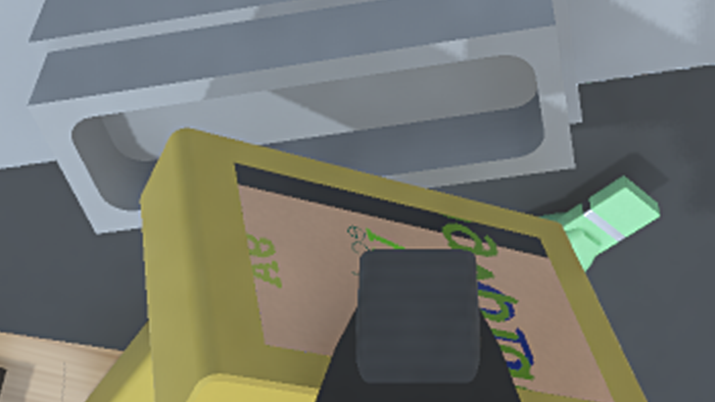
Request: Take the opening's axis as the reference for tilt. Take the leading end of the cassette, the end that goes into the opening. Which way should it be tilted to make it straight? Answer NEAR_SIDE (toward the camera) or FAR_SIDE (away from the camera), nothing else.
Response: NEAR_SIDE
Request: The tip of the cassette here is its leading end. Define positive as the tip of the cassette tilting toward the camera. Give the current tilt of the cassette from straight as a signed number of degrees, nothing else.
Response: -4
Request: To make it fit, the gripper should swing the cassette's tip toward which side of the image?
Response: Right
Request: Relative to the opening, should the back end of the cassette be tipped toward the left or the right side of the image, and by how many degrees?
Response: Toward the left side, 13 degrees
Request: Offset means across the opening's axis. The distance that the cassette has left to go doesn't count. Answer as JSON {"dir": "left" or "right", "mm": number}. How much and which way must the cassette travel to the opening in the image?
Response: {"dir": "left", "mm": 8.1}
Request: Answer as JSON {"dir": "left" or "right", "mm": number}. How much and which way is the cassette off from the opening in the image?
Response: {"dir": "right", "mm": 8.1}
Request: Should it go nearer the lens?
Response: Yes
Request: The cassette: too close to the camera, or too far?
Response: Too far
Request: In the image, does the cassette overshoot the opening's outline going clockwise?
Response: Yes.
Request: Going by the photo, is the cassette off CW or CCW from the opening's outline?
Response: It's off 39° CW.
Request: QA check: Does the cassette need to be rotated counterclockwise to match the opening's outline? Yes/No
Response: Yes
